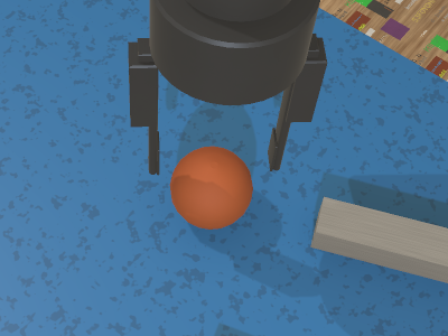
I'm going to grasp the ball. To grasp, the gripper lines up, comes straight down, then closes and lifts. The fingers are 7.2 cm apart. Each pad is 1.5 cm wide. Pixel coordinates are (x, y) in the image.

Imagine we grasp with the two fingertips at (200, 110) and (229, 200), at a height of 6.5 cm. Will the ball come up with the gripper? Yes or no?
No
